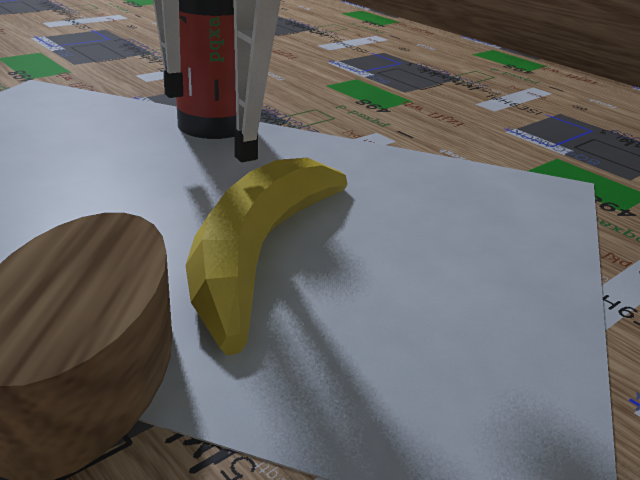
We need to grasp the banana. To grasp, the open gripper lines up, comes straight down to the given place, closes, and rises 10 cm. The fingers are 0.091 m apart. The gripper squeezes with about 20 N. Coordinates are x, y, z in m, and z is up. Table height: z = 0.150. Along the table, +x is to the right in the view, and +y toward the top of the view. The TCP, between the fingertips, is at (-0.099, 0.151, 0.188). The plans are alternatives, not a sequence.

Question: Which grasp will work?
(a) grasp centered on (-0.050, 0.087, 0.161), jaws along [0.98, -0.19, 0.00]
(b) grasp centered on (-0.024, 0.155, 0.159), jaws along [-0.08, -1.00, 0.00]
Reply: (a)

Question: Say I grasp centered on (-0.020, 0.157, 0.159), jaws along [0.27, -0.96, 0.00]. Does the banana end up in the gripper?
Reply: No

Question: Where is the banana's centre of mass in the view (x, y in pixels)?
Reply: (255, 222)

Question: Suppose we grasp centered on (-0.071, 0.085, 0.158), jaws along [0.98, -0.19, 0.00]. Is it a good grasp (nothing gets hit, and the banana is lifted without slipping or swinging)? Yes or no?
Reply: Yes

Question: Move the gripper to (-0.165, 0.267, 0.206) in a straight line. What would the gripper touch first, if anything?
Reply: Nothing
